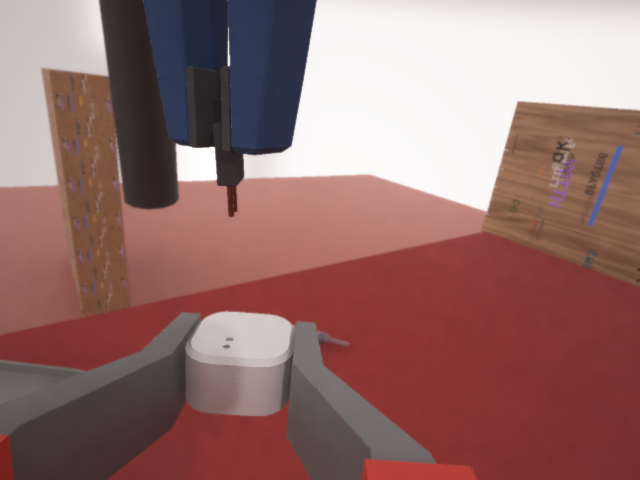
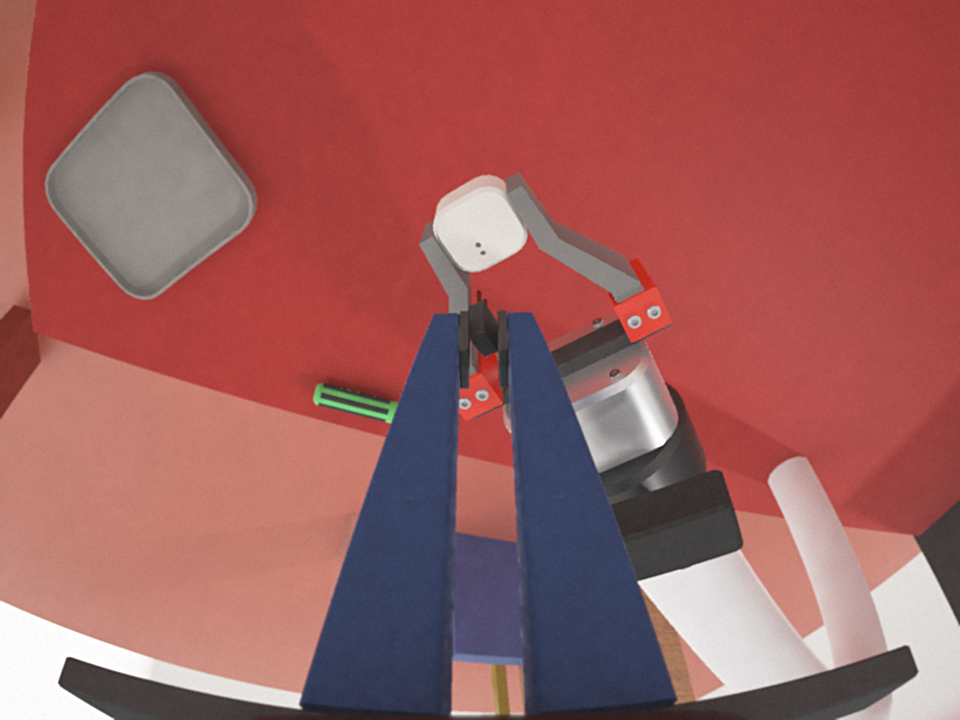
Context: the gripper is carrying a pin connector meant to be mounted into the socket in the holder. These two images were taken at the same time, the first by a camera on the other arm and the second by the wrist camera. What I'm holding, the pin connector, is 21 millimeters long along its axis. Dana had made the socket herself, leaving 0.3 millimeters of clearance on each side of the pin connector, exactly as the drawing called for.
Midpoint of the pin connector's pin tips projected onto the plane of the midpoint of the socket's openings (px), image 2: (481, 248)
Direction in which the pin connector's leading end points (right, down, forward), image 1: [-0.04, 0.92, 0.39]
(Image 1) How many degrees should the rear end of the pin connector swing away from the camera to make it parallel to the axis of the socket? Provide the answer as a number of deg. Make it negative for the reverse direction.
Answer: 6
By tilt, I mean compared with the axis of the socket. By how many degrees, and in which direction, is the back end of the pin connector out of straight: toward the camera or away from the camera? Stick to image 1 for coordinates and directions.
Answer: 6°, toward the camera
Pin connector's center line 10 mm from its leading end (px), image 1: (230, 172)
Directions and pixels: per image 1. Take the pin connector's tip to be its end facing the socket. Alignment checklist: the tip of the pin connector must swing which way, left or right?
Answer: left
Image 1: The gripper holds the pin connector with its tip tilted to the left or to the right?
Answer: The tip is tilted to the right.
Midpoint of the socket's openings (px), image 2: (480, 249)
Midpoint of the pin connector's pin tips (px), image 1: (233, 213)
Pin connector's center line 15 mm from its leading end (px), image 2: (483, 329)
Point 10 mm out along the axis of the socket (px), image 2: (481, 261)
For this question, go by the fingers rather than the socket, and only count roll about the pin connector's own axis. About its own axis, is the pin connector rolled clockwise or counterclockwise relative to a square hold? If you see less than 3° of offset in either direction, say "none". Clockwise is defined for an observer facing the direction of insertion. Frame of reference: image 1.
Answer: Counterclockwise
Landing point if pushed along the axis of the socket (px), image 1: (229, 342)
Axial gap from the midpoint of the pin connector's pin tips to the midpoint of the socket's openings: 35.0 mm
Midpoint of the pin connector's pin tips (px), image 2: (481, 296)
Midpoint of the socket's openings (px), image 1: (228, 342)
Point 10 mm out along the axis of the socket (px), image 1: (229, 308)
